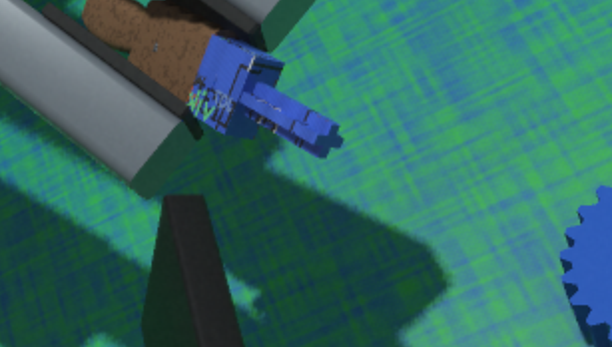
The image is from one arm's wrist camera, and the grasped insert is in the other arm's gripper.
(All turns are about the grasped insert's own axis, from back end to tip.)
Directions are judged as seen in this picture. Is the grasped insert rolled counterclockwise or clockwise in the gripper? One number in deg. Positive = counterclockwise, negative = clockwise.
25
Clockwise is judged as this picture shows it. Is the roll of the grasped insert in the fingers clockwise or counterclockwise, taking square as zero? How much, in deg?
counterclockwise, 25°
